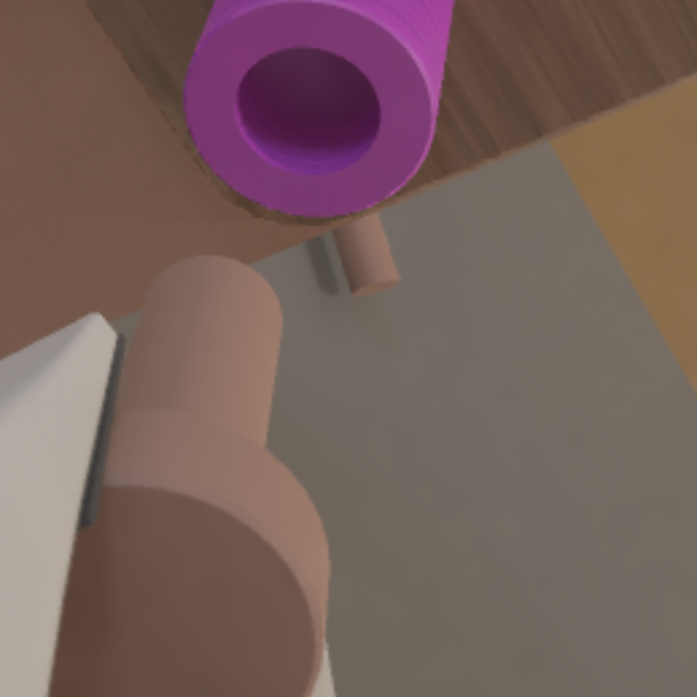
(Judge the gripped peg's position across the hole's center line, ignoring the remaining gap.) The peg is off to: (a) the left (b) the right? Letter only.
a
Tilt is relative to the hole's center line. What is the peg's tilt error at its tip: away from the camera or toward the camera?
The tip is off by 11° away from the camera.
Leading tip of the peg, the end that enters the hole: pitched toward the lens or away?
Away
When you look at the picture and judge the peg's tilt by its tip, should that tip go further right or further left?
The tip should go further right.
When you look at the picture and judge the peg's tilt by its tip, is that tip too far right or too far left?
The tip is too far left.
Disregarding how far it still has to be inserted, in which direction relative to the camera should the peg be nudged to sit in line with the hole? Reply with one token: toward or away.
toward
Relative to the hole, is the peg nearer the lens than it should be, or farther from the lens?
Farther
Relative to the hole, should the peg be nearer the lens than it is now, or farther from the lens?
Nearer
